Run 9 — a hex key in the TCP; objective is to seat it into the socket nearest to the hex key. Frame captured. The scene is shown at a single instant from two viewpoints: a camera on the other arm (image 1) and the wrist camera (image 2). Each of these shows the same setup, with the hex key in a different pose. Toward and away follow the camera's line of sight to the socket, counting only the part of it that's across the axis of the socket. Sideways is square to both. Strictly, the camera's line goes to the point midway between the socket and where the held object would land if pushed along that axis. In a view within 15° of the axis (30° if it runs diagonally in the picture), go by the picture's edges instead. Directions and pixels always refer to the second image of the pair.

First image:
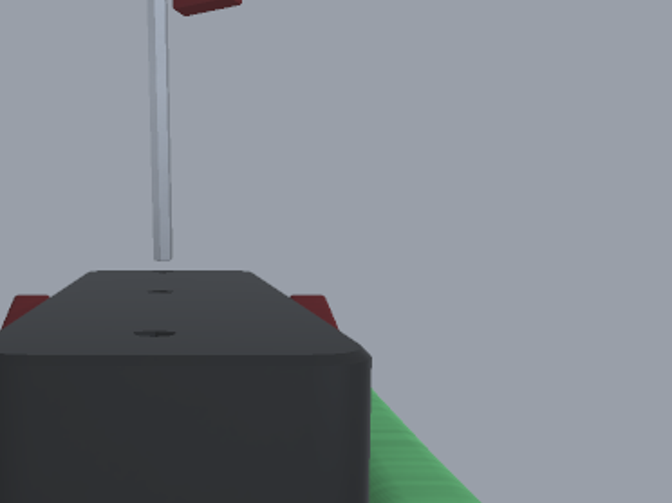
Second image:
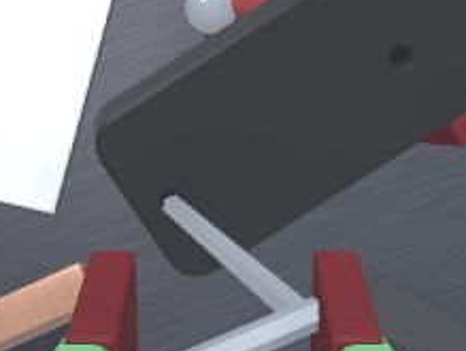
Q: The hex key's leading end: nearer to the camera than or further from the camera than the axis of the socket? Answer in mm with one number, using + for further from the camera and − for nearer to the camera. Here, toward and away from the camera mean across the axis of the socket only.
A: -0.1
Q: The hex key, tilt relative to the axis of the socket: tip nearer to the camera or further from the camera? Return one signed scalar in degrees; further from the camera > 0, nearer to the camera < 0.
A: 1
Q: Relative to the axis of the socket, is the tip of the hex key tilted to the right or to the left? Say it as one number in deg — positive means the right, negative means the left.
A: -9
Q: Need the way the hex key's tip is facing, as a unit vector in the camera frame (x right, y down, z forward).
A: [-0.30, -0.23, 0.92]
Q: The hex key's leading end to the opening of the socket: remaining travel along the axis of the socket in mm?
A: 2.9 mm

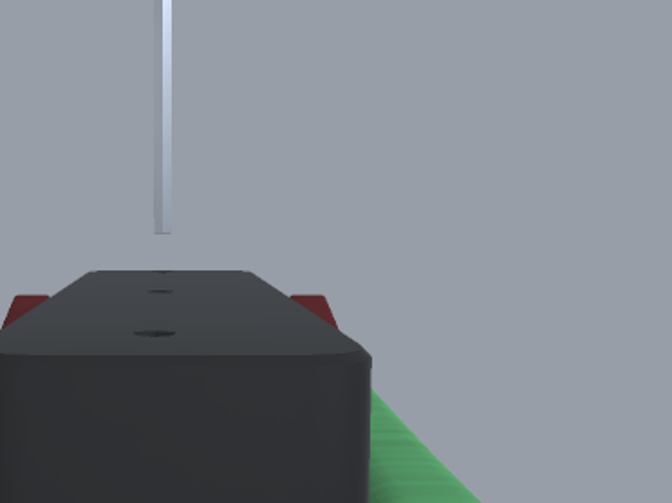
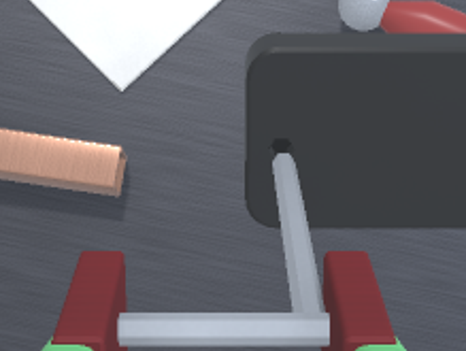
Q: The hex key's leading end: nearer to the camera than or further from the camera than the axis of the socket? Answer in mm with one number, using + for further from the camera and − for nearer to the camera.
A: 0.0
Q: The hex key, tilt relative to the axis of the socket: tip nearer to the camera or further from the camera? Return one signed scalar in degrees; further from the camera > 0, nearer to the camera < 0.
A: 0
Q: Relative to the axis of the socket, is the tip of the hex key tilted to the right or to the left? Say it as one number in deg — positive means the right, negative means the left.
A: 0
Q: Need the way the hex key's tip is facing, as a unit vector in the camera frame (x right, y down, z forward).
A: [-0.02, -0.37, 0.93]
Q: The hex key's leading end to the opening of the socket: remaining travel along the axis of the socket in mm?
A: 9.1 mm

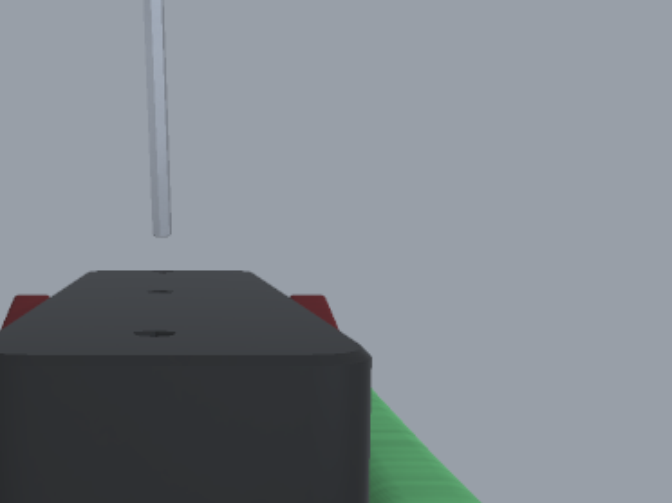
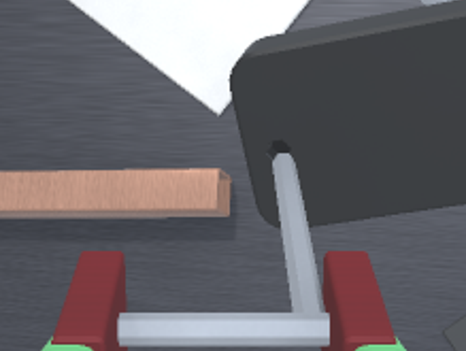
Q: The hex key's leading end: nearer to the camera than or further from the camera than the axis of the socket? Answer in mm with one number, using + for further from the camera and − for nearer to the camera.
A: -1.2
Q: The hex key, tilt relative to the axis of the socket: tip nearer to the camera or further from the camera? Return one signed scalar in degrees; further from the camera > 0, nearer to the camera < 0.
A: 4
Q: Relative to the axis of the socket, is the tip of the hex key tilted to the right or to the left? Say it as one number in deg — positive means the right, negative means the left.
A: -9
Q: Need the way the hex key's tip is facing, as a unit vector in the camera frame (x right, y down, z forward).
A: [-0.02, -0.37, 0.93]
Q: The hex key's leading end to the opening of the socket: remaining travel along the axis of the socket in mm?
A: 8.6 mm

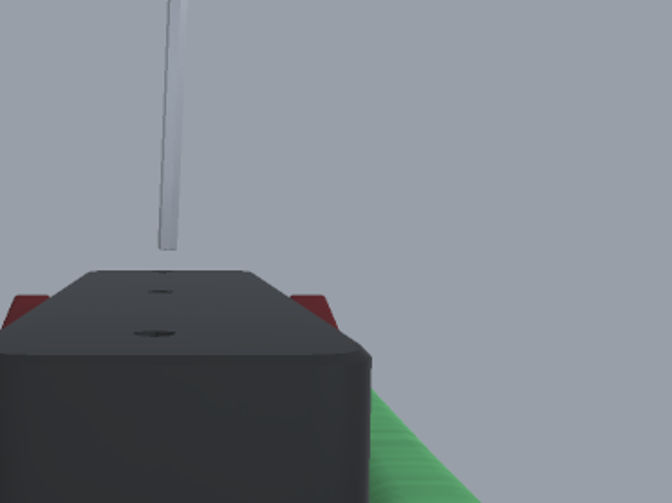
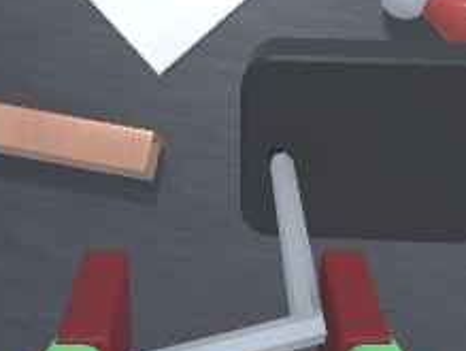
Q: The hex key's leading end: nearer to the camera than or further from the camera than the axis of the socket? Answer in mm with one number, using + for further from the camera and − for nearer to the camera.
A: -1.2
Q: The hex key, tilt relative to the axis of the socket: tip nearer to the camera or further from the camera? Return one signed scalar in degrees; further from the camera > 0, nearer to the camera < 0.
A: 3
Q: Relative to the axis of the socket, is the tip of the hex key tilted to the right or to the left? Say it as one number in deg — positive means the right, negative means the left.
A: -5
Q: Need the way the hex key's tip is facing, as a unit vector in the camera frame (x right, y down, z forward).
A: [-0.02, -0.37, 0.93]
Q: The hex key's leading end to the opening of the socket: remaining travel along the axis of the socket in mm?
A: 5.4 mm

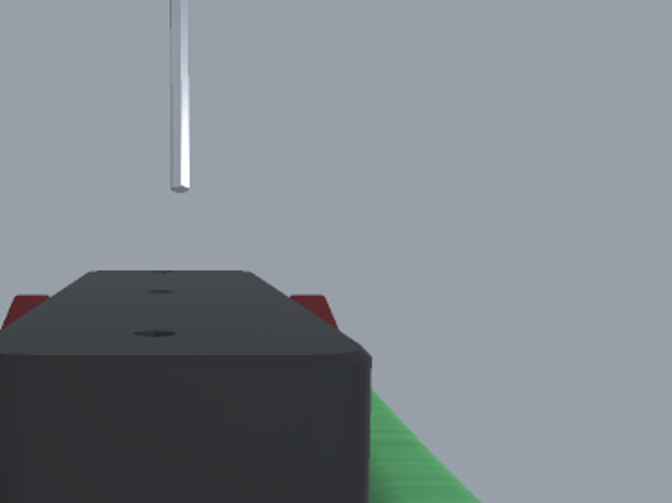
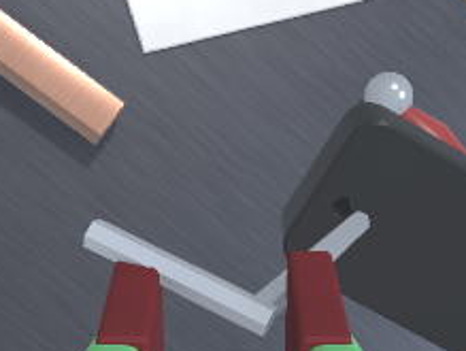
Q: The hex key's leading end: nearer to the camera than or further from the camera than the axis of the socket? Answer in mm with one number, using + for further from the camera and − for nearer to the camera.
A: -3.4
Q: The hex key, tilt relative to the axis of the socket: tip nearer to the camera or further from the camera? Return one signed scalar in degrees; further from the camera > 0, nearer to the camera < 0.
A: 16
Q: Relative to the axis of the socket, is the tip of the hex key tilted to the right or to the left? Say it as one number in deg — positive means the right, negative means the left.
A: 14
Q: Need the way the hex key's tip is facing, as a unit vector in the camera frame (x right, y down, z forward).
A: [0.29, -0.18, 0.94]
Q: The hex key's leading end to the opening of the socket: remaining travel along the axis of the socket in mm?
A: 19.3 mm
